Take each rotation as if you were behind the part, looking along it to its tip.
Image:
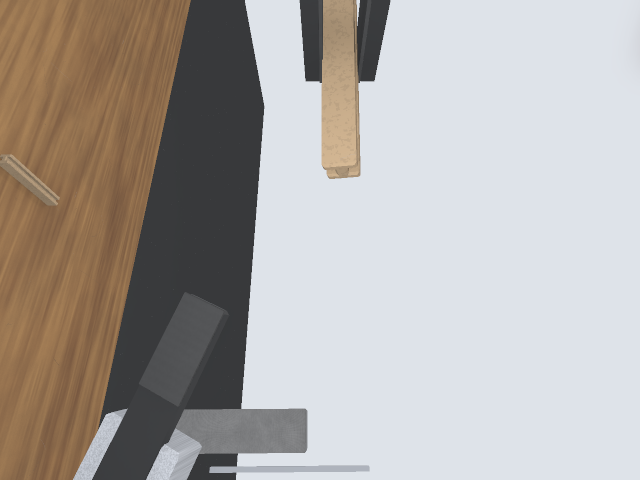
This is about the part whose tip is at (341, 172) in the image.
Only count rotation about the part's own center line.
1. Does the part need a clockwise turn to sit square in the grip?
No
